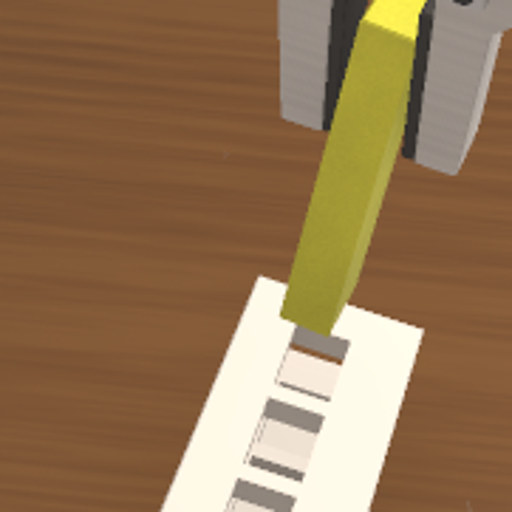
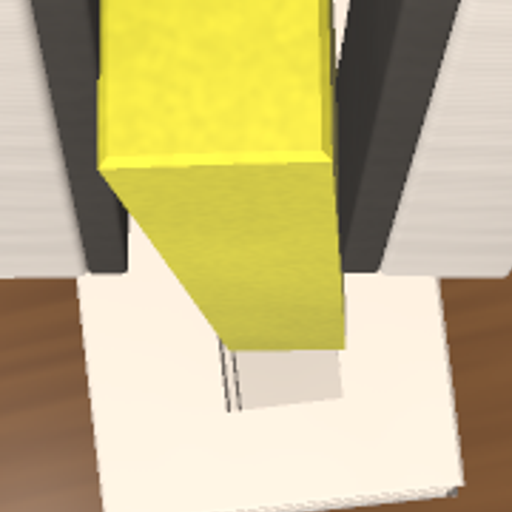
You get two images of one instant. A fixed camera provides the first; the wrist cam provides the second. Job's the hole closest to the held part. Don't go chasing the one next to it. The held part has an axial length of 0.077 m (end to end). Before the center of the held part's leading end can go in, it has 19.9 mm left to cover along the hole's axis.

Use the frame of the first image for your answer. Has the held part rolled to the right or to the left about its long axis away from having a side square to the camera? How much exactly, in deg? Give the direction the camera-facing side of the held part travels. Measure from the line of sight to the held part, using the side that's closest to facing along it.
left, 9°
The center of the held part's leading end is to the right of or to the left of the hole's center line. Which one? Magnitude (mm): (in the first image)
left, 2.5 mm
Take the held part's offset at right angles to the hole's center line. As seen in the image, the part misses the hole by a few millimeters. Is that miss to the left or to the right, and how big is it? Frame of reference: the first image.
To the left, 2.5 mm
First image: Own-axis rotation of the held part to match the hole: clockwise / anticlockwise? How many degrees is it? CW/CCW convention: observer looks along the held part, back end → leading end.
anticlockwise, 6°
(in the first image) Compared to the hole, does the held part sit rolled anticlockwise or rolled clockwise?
clockwise
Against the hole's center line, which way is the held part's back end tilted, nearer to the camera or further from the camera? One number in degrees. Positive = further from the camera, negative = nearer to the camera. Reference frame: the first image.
0
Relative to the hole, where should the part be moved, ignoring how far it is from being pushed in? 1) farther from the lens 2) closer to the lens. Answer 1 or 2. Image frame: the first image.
1
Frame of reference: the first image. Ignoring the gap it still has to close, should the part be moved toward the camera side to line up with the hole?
No
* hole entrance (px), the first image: (312, 362)
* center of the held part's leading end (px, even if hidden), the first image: (317, 302)
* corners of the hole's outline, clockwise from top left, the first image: (296, 323), (350, 341), (329, 402), (273, 383)
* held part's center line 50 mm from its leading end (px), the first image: (371, 118)
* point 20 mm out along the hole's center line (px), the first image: (332, 297)
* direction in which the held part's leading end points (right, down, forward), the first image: [-0.23, 0.73, 0.64]
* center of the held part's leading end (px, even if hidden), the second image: (286, 262)
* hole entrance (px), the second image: (274, 319)
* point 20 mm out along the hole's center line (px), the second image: (263, 291)
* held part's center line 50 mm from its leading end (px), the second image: (250, 129)
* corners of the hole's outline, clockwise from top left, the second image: (206, 242), (322, 227), (343, 398), (227, 412)
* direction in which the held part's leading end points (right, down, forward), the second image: [0.08, -0.06, 0.99]
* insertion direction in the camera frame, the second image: [0.08, -0.06, 0.99]
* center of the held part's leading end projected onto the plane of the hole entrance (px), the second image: (294, 293)
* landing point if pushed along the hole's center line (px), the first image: (298, 366)
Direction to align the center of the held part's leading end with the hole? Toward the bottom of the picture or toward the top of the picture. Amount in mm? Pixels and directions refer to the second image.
down, 2.7 mm
